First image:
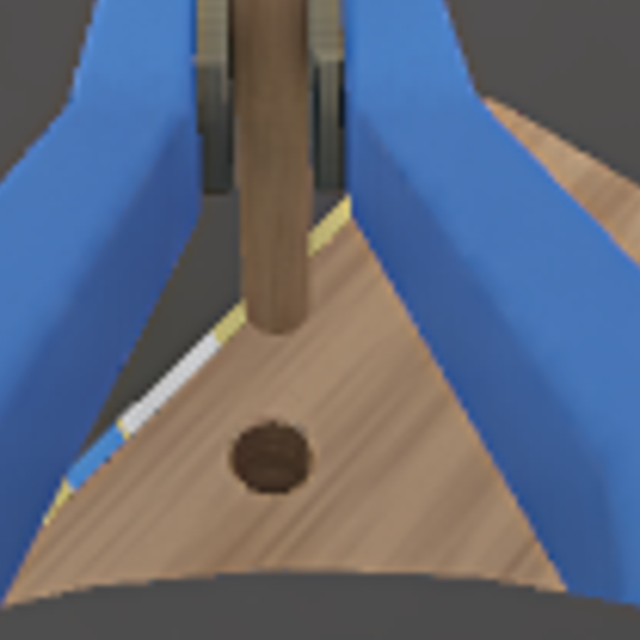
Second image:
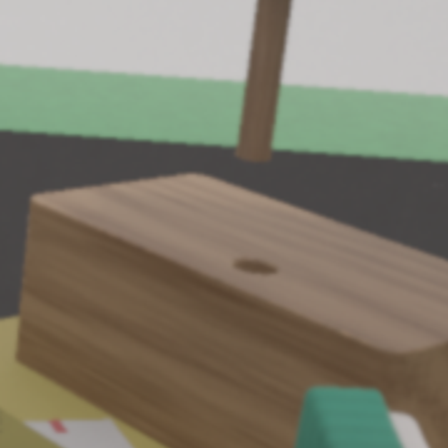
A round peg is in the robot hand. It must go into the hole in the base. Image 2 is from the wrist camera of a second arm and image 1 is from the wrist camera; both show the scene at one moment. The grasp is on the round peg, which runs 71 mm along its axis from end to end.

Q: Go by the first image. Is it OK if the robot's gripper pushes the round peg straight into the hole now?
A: No. Swing the round peg's rear end 2° right, pivoting on its lower end. Move the round peg 3 mm toward the camera. Then slide it straight in.
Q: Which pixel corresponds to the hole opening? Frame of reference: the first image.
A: (272, 455)
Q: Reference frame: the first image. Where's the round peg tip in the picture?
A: (277, 306)
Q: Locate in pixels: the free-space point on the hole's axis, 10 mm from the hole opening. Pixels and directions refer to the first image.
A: (274, 397)
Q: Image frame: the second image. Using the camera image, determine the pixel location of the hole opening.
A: (255, 266)
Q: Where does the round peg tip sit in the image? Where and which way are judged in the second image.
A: (253, 156)
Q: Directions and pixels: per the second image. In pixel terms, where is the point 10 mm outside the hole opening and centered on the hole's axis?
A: (262, 213)
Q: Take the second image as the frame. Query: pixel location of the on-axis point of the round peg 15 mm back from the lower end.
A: (264, 75)
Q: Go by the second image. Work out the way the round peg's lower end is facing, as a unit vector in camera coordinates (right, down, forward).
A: [-0.05, 0.95, 0.30]
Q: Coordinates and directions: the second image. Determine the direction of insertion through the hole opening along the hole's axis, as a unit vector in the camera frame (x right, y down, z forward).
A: [-0.07, 0.96, 0.27]
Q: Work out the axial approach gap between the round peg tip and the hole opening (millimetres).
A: 20
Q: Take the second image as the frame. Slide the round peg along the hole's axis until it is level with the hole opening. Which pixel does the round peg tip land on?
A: (237, 263)
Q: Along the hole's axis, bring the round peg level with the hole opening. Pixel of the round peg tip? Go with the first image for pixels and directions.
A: (271, 427)
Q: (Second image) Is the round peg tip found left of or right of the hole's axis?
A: left
